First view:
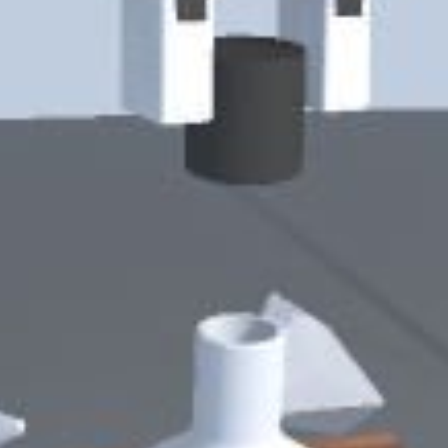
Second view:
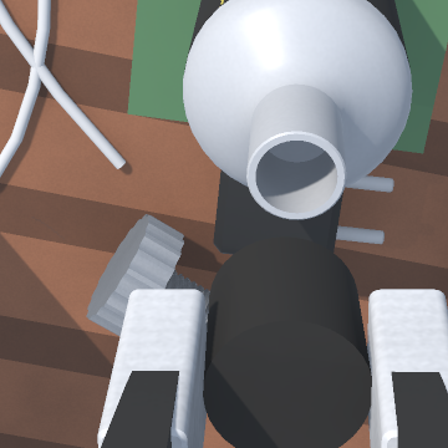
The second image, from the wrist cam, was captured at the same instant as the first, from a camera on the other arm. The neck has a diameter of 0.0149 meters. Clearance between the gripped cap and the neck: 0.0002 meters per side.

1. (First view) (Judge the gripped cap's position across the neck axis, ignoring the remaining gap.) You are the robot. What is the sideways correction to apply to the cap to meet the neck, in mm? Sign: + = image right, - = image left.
+0.7 mm

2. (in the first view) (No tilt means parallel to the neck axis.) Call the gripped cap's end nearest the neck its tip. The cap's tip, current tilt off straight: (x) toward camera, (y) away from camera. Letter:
y

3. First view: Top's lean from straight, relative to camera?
3° toward the camera.

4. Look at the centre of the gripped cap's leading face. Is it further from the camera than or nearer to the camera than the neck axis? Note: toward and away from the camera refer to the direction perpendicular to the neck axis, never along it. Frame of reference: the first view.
Further
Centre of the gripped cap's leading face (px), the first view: (243, 167)
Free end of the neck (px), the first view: (241, 329)
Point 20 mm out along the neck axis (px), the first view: (246, 213)
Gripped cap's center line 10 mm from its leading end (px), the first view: (245, 108)
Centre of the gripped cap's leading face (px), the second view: (283, 301)
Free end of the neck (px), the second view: (296, 177)
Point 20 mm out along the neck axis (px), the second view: (296, 246)
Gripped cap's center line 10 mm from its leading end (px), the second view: (285, 345)
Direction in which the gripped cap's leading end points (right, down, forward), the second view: [-0.01, -0.40, 0.92]
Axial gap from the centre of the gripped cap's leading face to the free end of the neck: 26.5 mm
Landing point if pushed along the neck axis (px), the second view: (286, 202)
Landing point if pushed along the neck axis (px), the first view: (237, 319)
